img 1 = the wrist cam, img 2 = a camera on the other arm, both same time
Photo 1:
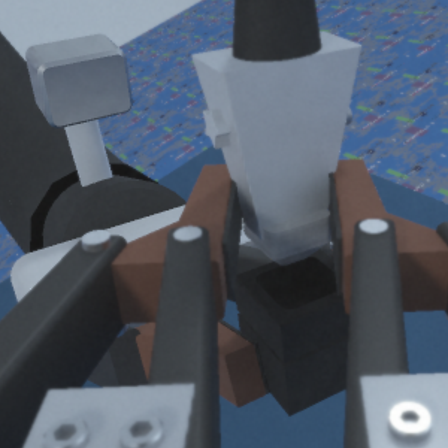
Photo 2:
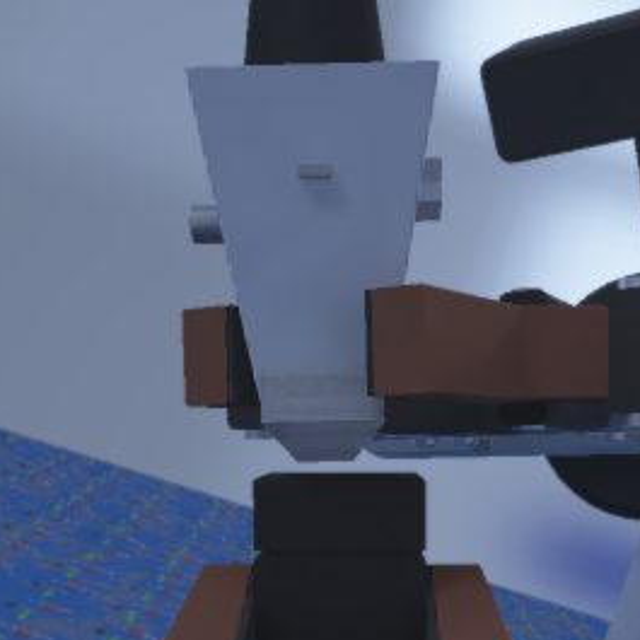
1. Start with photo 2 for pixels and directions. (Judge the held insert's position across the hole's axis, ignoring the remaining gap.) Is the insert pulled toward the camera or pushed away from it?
pulled
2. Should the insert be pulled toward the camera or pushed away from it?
pushed
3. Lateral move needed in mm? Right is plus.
2.0 mm
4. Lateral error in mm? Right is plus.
-2.0 mm
